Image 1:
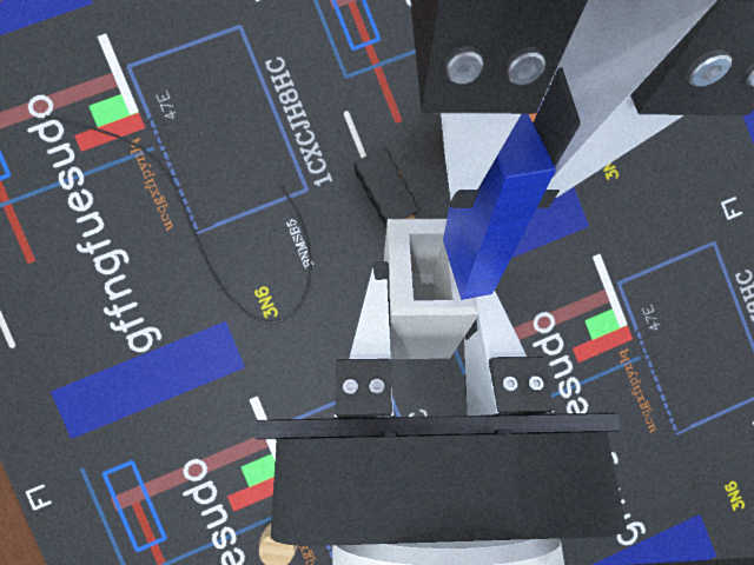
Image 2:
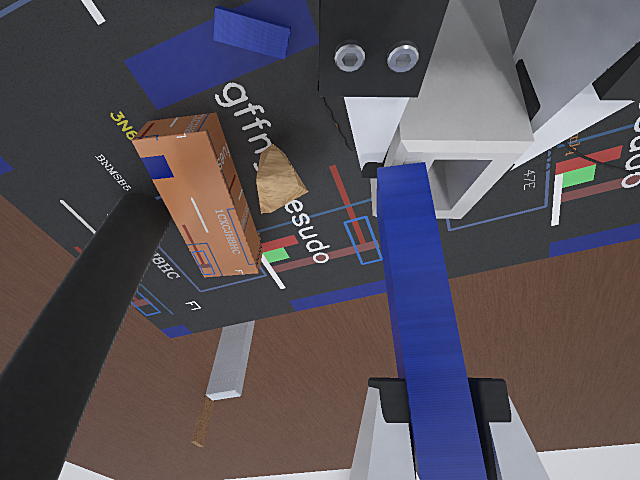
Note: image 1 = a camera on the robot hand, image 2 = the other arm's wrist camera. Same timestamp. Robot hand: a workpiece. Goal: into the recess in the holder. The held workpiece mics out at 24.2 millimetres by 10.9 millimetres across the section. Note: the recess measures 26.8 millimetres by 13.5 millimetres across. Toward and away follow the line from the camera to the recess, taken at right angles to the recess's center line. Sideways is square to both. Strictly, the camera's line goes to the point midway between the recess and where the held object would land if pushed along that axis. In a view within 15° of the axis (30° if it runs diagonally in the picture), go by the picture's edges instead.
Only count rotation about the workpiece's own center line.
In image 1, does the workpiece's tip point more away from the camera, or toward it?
Away
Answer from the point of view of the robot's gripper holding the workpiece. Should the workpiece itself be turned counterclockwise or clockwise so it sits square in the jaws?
Clockwise
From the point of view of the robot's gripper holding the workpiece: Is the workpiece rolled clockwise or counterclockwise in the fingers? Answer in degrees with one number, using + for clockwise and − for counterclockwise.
-9
